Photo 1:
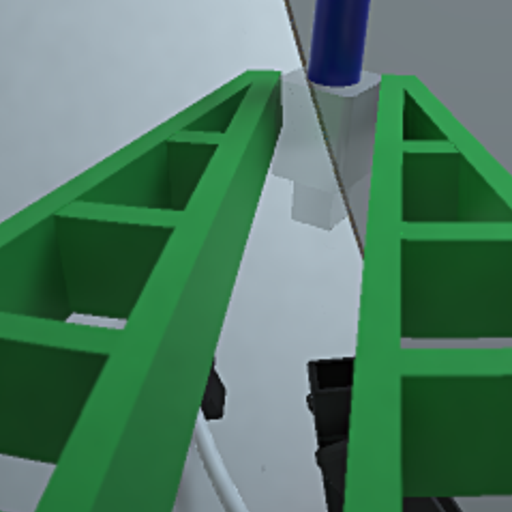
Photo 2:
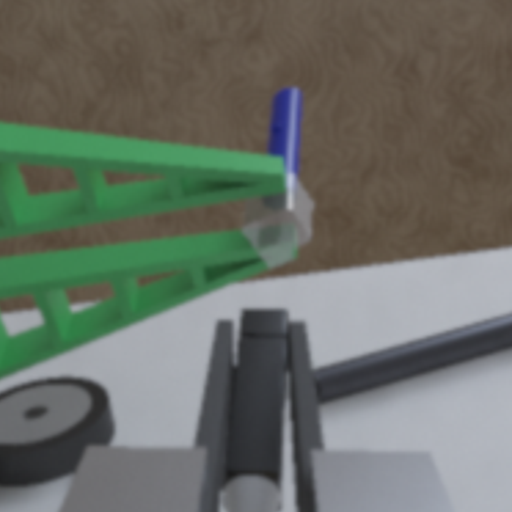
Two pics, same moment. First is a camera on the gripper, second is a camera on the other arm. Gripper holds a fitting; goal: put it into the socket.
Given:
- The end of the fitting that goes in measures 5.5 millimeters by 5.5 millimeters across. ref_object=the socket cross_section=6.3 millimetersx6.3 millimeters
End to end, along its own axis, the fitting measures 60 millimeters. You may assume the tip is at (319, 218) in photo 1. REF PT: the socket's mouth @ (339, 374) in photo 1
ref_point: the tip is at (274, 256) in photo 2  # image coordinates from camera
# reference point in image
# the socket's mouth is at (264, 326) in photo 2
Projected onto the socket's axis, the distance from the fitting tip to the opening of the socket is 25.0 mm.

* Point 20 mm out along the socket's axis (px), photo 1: (327, 254)
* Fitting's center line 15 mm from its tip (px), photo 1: (330, 110)
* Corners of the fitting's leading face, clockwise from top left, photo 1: (290, 219), (309, 205), (347, 216), (329, 231)
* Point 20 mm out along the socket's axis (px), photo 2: (269, 266)
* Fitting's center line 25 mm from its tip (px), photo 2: (280, 182)
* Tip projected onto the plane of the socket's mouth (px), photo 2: (269, 329)
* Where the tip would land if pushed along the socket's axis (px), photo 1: (333, 370)
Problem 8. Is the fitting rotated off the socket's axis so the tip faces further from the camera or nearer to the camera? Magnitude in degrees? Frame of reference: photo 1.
Nearer, 1°
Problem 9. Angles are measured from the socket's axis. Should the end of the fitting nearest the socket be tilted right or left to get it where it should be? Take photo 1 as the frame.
right
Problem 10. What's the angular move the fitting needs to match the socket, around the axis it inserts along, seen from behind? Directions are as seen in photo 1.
30 degrees counterclockwise
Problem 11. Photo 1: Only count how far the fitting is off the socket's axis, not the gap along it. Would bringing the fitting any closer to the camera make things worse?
No
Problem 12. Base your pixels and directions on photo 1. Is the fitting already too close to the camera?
No
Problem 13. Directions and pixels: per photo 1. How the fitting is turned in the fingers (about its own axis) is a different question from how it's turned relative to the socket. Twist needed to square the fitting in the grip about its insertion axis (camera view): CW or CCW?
CCW
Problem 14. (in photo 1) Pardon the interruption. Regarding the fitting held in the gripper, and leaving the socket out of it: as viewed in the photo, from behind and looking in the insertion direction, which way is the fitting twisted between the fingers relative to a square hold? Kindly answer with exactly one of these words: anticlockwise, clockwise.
clockwise
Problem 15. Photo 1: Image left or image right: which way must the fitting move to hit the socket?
Image right
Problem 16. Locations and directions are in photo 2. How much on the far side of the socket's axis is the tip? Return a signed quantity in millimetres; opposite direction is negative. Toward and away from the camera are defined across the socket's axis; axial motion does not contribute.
0.6
